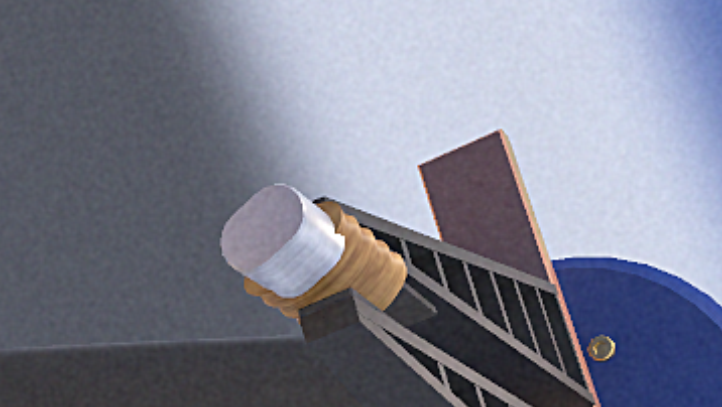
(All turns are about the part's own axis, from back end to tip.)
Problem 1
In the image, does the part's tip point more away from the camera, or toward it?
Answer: Toward
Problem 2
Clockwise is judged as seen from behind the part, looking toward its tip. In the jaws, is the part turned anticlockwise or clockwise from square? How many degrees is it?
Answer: 21° clockwise
